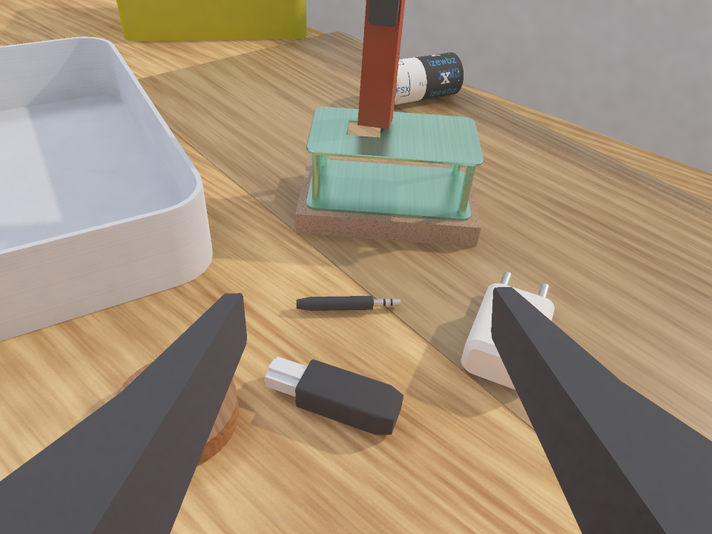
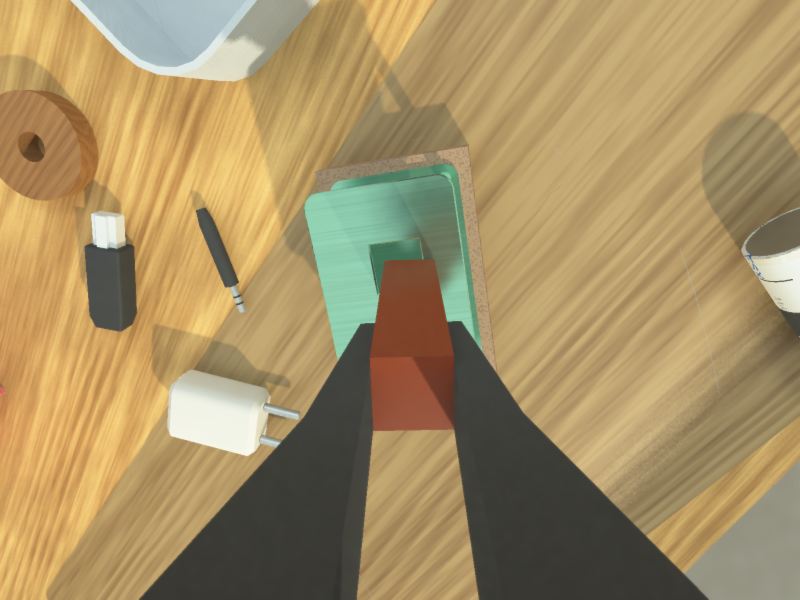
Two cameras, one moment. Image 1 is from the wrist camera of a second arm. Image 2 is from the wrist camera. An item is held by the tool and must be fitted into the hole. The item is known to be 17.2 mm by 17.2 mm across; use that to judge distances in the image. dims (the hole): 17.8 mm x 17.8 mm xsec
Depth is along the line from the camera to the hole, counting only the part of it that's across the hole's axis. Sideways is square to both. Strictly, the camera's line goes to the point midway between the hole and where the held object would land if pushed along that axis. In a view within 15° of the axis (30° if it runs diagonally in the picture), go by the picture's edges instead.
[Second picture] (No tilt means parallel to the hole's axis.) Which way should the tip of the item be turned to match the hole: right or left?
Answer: Right
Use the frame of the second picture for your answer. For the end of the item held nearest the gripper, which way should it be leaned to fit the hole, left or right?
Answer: left
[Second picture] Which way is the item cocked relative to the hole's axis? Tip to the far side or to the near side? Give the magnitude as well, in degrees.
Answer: Far side, 4 deg
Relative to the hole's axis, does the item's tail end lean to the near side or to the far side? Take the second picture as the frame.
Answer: Near side
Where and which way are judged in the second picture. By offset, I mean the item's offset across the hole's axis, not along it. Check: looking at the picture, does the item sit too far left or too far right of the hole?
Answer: Too far right
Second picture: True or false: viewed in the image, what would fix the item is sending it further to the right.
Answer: False
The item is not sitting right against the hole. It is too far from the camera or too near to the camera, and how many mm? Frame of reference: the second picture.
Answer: Too far from the camera, by 3 mm.
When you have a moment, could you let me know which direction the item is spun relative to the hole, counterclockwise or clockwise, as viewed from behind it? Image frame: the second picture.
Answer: Clockwise
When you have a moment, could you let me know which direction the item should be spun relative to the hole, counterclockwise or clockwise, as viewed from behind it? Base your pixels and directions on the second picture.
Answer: Counterclockwise
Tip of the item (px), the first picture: (375, 121)
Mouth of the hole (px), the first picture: (364, 128)
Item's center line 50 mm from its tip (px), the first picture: (383, 26)
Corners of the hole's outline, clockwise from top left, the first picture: (349, 119), (380, 121), (380, 137), (347, 134)
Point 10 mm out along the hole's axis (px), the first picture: (365, 111)
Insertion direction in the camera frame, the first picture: [-0.05, 0.75, 0.66]
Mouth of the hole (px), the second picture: (398, 266)
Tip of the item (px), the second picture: (410, 283)
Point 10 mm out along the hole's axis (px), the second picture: (393, 275)
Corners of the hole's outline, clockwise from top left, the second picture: (369, 245), (418, 238), (426, 287), (378, 293)
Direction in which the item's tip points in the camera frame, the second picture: [0.01, -0.32, 0.95]
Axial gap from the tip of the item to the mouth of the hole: 2 mm
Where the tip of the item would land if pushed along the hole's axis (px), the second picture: (410, 281)
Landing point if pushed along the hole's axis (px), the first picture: (375, 125)
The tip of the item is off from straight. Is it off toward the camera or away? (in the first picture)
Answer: toward
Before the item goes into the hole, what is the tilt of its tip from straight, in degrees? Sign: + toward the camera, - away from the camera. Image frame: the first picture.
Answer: +8°
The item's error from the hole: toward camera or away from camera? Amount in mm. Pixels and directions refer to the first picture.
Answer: Away from camera, 4 mm.
